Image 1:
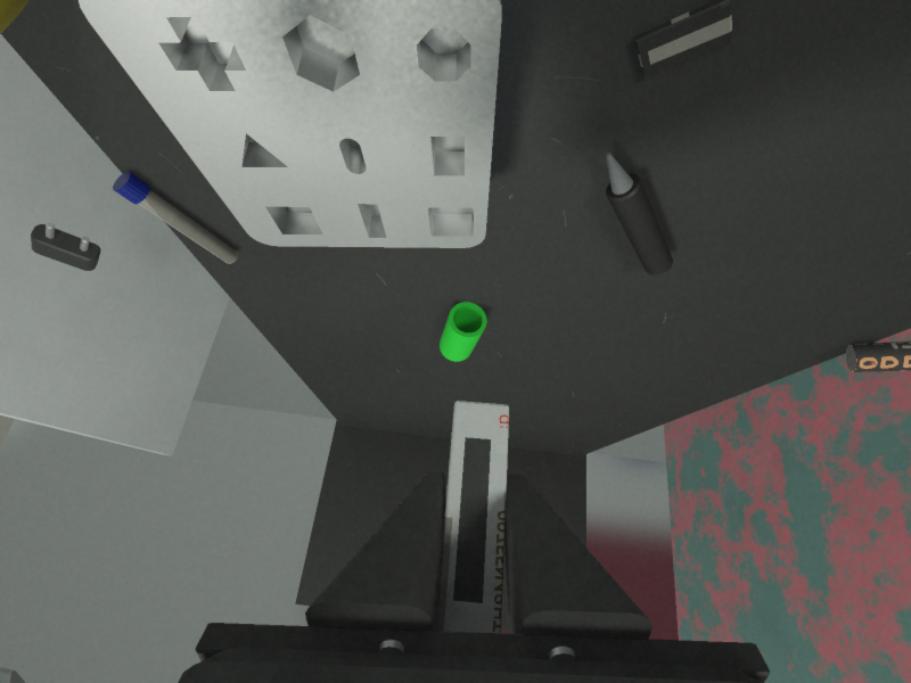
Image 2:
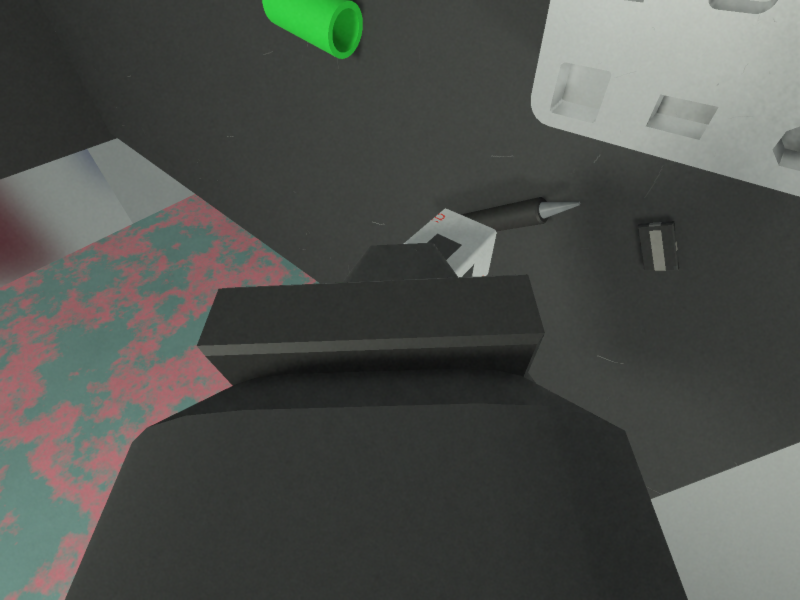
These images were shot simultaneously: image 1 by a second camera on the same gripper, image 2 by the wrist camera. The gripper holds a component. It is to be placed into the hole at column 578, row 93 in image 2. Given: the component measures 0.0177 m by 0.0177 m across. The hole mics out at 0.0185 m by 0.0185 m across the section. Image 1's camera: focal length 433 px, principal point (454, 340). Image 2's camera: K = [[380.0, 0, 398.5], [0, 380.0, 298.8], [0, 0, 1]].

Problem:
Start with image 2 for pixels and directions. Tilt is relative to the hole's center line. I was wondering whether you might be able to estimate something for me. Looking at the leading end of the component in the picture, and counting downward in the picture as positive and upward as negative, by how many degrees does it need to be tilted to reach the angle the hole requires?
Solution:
-3°
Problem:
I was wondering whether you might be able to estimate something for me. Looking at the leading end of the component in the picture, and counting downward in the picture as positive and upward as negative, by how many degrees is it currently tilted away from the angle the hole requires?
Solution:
+3°
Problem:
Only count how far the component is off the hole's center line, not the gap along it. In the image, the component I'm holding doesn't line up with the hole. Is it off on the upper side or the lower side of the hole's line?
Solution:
lower
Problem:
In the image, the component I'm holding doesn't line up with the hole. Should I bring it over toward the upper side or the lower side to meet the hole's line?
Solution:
upper
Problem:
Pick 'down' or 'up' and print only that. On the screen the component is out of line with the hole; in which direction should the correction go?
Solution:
up
